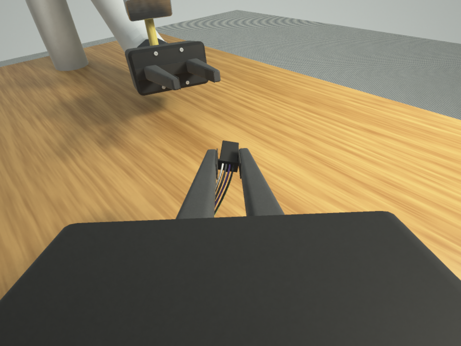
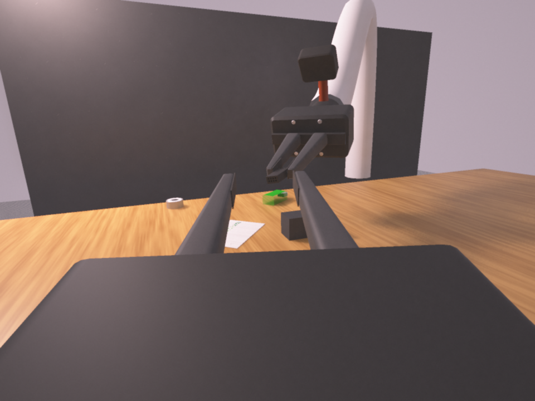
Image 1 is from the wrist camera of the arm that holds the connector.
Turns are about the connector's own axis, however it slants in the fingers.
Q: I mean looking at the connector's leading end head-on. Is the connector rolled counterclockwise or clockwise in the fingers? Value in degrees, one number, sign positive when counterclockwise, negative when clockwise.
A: 10
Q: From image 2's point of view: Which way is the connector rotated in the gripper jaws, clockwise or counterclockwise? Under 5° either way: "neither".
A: counterclockwise
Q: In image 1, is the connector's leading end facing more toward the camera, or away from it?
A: away
